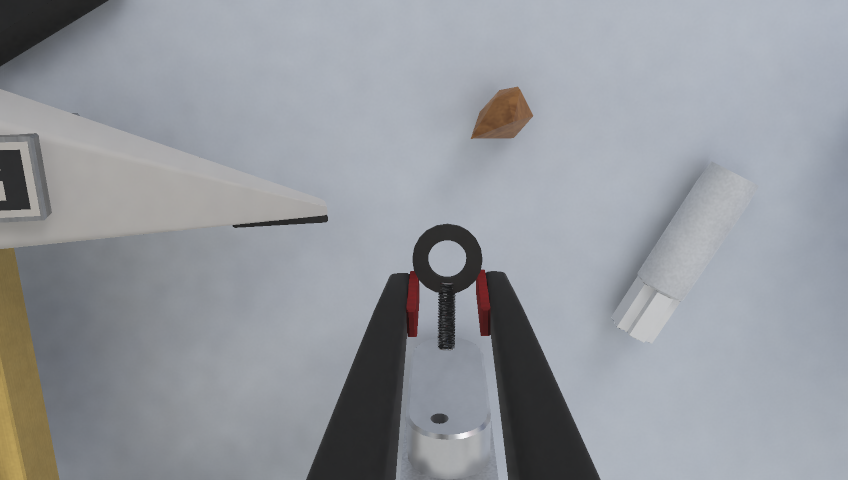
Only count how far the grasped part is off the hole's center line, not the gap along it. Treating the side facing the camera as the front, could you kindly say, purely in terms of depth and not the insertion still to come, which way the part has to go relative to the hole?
Toward the back

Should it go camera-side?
No.

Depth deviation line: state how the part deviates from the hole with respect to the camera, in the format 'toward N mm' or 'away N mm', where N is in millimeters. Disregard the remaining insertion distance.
toward 4.3 mm

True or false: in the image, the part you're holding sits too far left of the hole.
False

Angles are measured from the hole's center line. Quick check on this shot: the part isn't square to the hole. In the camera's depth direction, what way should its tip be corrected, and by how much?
Away from the camera, 11°

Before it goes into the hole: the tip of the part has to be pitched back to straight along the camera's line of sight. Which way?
Away from the lens

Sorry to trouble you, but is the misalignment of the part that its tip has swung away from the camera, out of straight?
No
